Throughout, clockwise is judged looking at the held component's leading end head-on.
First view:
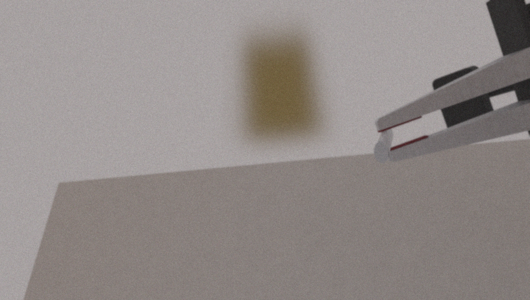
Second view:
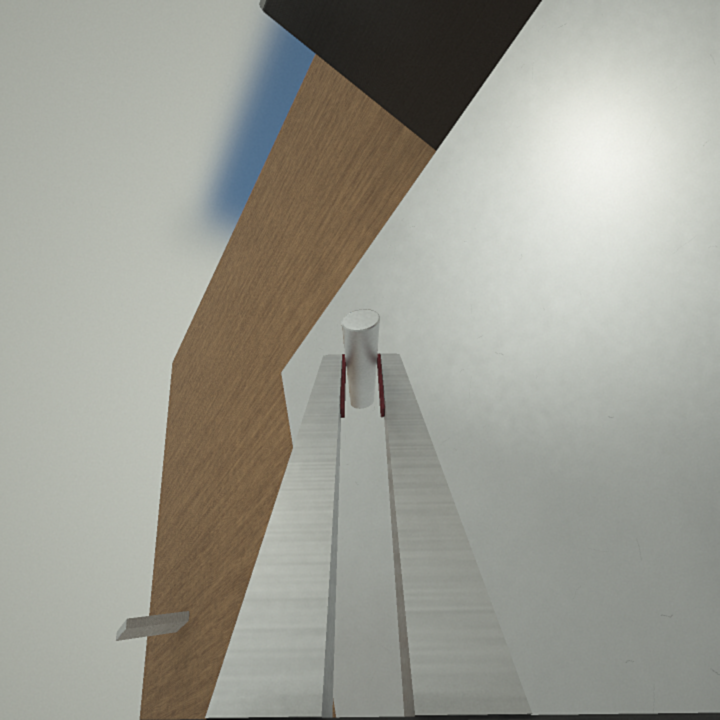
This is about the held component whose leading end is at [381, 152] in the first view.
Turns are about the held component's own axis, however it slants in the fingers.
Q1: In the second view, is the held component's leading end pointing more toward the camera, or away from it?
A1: away
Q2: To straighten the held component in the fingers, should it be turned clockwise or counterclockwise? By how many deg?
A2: counterclockwise, 13 deg
